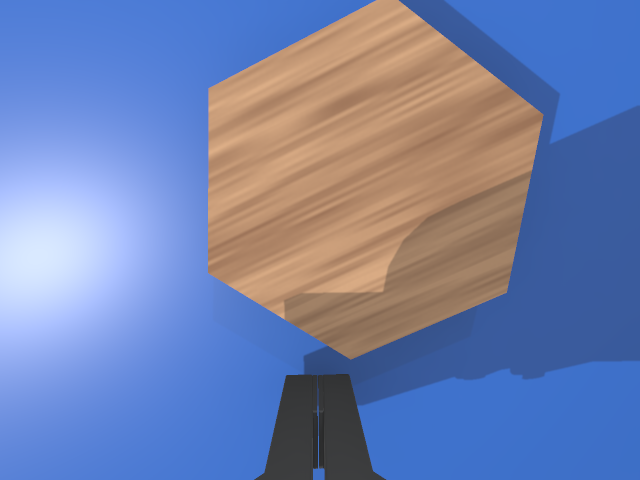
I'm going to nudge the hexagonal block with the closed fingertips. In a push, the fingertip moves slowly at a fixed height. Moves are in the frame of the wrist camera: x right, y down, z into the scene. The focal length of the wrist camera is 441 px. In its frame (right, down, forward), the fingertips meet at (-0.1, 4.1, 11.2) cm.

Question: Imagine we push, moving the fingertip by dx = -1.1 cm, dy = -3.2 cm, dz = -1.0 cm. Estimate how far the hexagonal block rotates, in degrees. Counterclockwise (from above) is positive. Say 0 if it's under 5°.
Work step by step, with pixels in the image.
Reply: The push goes from (317, 401) to (268, 276).
In the image, it goes mostly up.
The center of mass is at (364, 192).
The push's line passes left of the center of mass.
Pushing up, left of the center of mass, turns it clockwise.
Answer: -15
